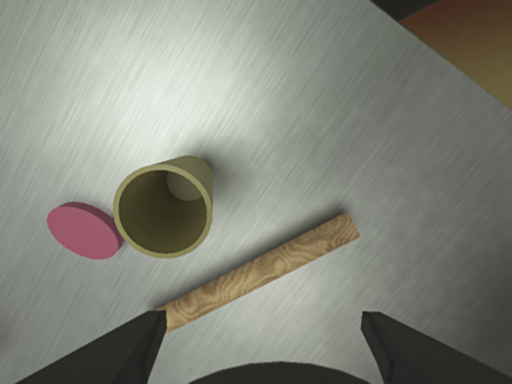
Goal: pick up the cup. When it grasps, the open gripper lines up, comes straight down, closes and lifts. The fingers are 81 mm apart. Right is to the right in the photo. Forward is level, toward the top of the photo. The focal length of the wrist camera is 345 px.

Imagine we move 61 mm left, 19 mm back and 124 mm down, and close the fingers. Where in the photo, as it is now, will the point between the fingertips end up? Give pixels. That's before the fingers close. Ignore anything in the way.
[179, 243]

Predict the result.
It slips out as the fingers close.

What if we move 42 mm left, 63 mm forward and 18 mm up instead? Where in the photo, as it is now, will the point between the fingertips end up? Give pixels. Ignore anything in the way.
[135, 181]

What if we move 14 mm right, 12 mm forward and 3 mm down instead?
[298, 288]

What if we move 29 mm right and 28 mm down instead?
[320, 283]

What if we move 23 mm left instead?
[209, 319]

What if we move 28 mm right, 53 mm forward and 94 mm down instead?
[303, 156]
